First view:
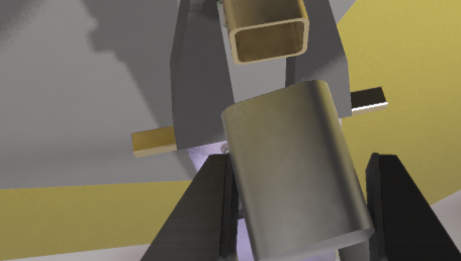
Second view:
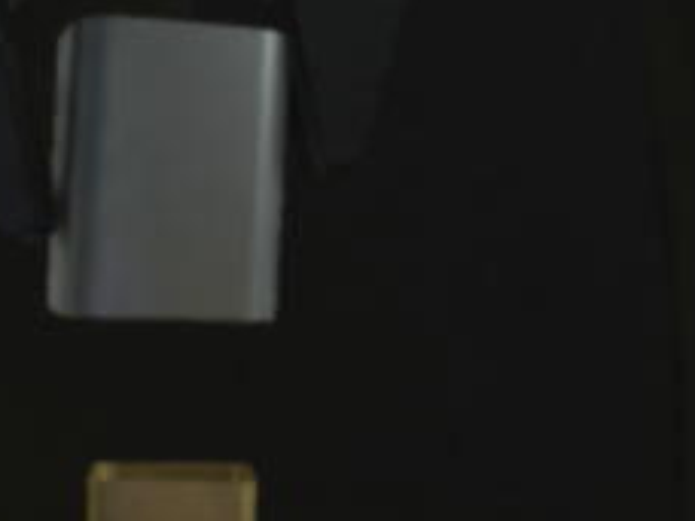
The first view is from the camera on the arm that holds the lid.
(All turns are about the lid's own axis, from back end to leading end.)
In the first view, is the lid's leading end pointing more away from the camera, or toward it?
away

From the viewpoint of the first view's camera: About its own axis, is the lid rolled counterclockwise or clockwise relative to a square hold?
counterclockwise
